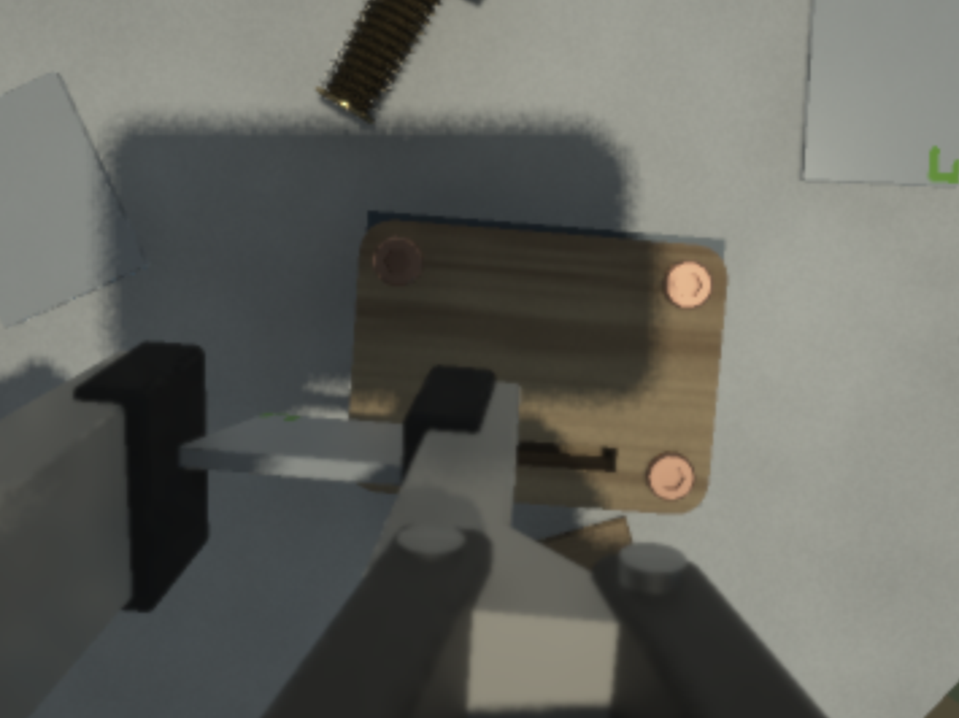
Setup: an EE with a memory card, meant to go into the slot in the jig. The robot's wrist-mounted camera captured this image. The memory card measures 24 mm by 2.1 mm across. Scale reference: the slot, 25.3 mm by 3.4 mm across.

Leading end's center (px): (359, 428)
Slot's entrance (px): (524, 453)
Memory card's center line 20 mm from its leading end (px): (322, 450)
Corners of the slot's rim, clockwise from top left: (433, 434), (617, 448), (615, 472), (431, 458)
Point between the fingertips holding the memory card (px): (317, 456)
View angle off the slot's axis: 10 degrees
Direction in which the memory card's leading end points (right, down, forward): [0.02, -0.08, 1.00]
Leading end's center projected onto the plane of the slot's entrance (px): (369, 419)
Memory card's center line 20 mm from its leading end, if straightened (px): (330, 453)
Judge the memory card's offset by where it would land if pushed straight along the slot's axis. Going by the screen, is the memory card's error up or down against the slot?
The error is up on the screen.
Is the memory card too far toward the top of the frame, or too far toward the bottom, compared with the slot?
Too far toward the top
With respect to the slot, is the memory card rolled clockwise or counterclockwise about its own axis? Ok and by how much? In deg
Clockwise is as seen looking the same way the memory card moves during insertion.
0 degrees
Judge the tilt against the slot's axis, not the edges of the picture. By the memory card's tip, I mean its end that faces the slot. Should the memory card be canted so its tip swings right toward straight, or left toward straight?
Left
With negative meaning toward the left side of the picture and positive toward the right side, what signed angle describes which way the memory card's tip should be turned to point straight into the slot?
-2°
